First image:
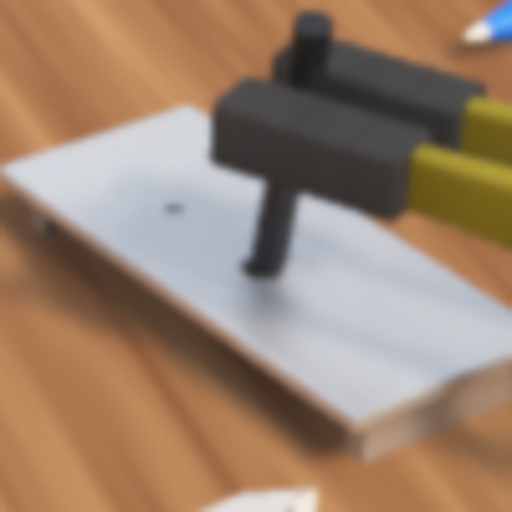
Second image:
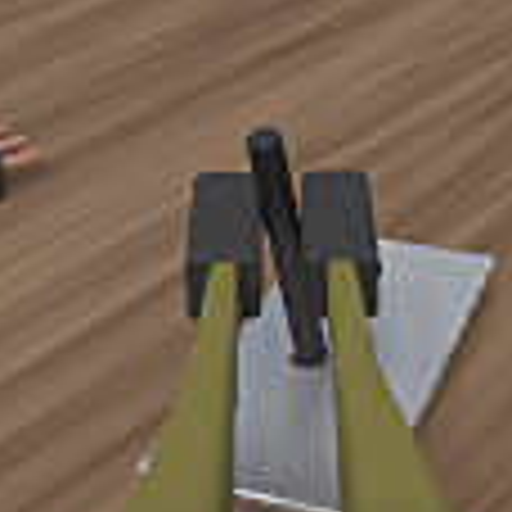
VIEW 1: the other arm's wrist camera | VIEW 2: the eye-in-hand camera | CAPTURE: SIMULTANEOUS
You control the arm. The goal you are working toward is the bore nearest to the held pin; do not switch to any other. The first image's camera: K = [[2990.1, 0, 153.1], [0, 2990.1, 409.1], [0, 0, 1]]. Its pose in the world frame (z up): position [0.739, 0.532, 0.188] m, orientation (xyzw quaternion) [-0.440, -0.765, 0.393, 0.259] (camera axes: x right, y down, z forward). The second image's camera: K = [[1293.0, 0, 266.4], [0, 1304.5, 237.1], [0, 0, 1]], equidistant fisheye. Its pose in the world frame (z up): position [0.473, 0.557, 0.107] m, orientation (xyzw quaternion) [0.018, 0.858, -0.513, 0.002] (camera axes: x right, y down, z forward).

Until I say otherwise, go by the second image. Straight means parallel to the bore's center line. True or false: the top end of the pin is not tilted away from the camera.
True
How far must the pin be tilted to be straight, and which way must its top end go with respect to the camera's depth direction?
10 degrees, top end away from the camera
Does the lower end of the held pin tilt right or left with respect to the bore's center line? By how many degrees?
9 degrees right
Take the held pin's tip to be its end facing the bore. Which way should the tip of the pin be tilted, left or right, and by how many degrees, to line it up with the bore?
Left, 9 degrees
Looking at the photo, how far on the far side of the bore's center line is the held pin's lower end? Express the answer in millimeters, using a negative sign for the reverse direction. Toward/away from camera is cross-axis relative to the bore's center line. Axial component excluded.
0
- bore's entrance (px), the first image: [262, 267]
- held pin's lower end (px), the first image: [268, 261]
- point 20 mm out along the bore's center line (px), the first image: [274, 116]
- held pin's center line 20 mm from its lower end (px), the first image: [292, 133]
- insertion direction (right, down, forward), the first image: [-0.05, 0.83, 0.56]
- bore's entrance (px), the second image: [307, 357]
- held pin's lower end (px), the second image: [311, 354]
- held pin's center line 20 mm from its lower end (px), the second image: [286, 241]
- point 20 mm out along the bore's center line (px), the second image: [306, 228]
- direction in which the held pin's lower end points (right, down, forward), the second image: [0.18, 0.78, 0.60]
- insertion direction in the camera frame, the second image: [0.02, 0.88, 0.47]
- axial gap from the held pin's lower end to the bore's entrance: 1 mm
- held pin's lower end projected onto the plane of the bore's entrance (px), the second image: [311, 358]
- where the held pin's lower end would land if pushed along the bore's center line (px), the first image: [267, 266]
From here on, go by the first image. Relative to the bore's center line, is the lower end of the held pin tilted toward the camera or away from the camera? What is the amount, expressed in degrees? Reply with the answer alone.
13 degrees away
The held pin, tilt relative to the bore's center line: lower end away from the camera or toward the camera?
away
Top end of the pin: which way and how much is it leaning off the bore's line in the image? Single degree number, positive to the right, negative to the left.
4°
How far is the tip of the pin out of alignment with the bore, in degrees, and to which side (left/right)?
4 degrees, left
